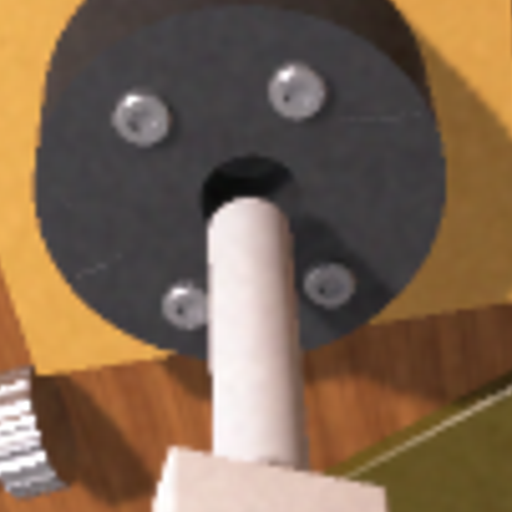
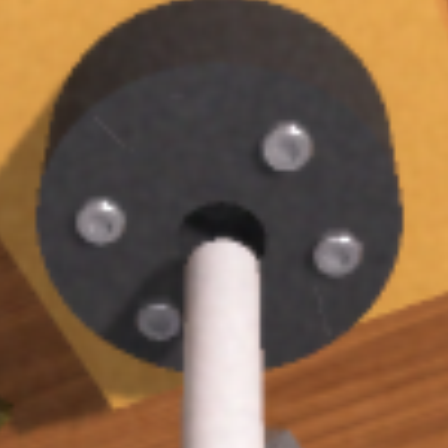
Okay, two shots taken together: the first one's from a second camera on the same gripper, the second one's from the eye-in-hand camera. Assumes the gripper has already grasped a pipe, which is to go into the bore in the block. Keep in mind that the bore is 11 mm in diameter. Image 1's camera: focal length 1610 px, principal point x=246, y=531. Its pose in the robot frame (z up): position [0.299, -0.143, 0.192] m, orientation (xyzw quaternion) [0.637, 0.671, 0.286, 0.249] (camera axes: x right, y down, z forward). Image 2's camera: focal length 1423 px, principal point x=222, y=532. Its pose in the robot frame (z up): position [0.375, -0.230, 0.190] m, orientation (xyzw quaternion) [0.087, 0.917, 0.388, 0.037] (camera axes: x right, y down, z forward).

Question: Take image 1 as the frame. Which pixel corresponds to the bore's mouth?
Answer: x=250, y=200
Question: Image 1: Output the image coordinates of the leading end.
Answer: x=249, y=233
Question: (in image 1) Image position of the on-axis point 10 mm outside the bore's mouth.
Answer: x=253, y=254
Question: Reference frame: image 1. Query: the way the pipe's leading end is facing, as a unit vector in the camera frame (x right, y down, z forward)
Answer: [-0.03, -0.70, 0.71]
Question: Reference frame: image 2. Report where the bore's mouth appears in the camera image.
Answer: x=221, y=241
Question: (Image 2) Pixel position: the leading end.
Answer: x=222, y=270
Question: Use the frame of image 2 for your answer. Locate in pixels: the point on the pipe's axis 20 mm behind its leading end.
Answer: x=222, y=379
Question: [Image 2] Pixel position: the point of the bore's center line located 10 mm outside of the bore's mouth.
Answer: x=221, y=290
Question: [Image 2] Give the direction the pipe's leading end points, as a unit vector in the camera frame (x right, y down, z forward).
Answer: [0.00, -0.72, 0.70]
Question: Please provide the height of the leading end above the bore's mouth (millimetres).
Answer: 6.6 mm
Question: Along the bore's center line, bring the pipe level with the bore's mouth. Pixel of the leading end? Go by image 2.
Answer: x=222, y=238
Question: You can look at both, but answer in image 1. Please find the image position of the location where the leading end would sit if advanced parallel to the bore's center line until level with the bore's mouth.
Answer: x=247, y=198
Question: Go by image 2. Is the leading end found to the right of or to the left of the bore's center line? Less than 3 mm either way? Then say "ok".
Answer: ok
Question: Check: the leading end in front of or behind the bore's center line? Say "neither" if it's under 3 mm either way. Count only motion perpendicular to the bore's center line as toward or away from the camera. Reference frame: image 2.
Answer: neither
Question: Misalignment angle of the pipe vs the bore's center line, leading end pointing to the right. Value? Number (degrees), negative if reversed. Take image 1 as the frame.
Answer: 0
